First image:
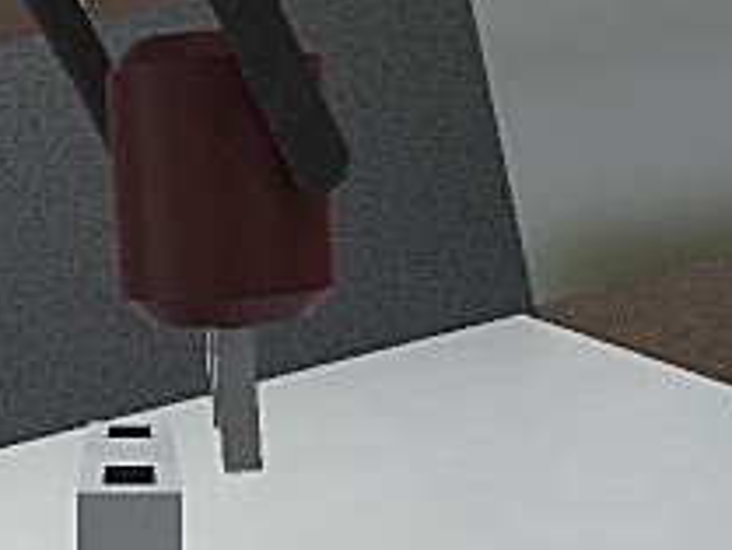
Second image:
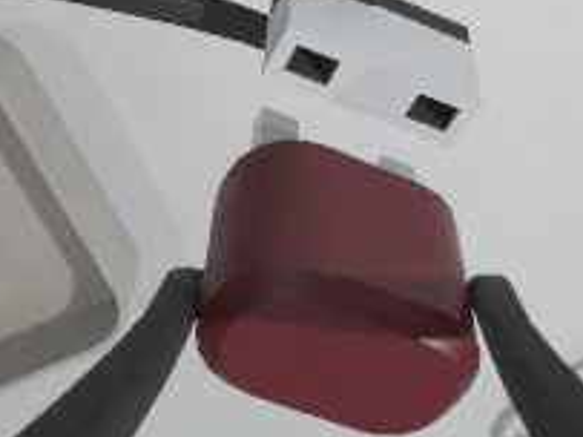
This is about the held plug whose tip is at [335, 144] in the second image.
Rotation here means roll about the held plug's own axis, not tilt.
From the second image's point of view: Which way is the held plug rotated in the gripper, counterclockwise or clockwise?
Clockwise

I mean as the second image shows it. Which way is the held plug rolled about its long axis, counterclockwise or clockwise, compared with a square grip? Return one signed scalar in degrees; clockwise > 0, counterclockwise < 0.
26
